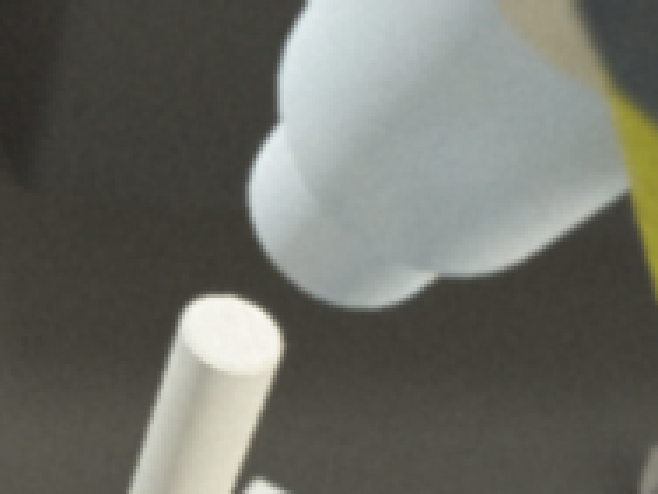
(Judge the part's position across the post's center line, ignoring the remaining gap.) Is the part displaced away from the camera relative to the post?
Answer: No

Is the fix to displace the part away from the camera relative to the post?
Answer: Yes

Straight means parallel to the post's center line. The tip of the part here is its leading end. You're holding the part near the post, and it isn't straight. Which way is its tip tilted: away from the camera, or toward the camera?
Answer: away

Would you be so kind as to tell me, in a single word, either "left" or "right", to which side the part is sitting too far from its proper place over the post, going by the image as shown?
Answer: right

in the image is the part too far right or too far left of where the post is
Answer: too far right

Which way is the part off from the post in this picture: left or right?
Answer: right
